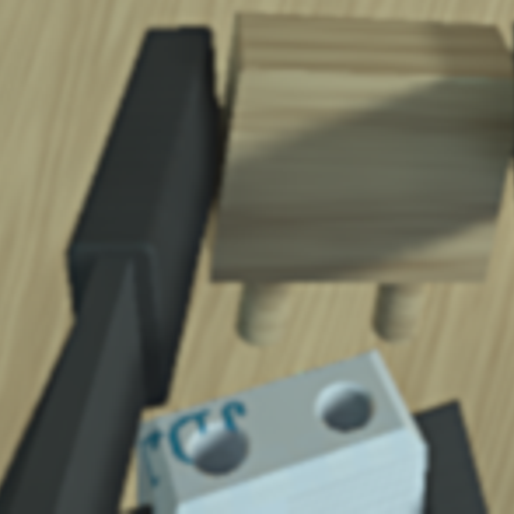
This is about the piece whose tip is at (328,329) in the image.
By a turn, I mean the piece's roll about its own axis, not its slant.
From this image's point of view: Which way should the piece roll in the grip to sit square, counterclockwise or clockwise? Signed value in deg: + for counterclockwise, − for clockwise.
-11
